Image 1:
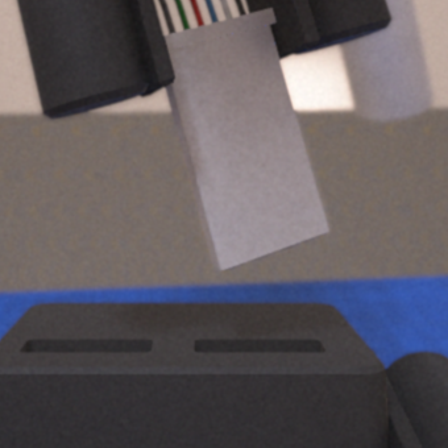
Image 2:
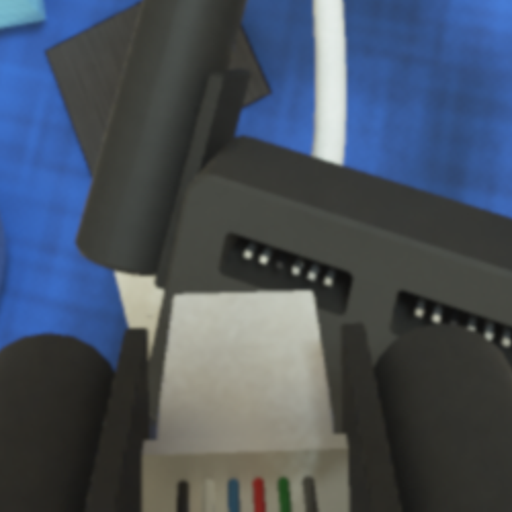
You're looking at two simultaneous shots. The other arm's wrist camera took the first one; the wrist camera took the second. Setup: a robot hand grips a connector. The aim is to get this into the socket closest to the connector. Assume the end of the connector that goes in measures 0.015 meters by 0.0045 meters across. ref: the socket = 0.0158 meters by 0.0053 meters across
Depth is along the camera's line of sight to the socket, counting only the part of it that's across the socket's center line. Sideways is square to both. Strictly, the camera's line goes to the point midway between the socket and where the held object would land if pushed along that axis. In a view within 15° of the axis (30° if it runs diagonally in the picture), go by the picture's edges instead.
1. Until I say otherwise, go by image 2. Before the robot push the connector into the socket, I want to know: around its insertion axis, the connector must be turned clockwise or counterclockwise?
Clockwise
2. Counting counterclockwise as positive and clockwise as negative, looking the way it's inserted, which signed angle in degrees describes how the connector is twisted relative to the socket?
13.3°
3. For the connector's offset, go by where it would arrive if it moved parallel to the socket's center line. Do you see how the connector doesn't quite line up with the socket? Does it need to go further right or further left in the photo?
It needs to go further right.
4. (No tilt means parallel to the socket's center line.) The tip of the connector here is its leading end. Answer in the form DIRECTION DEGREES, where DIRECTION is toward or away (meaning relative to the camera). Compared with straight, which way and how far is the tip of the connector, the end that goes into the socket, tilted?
away 8.5
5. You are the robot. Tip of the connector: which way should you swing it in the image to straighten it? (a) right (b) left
a
